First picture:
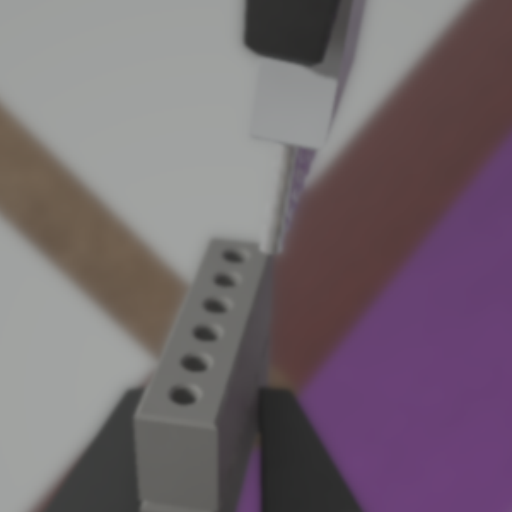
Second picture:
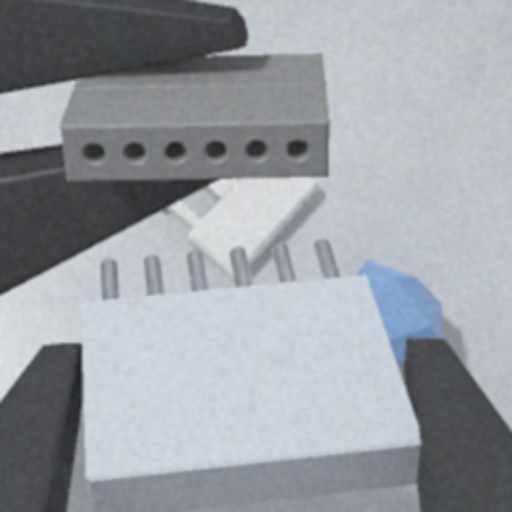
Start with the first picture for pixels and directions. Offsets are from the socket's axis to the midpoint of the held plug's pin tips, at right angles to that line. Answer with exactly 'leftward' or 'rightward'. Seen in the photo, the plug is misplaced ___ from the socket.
rightward
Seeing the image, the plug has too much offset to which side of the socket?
The right
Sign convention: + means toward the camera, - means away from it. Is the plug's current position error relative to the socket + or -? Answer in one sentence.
The error is -.
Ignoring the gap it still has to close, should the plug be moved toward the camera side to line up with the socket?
Yes
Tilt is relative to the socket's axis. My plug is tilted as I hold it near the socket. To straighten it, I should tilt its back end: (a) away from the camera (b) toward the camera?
b
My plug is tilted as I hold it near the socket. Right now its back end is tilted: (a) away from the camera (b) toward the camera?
a
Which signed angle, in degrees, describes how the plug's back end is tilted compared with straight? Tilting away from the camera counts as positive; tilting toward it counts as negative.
+7°
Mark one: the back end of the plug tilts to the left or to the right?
right
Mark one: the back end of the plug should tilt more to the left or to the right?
left
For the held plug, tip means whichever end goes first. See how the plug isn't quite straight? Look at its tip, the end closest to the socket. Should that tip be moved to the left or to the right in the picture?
Right
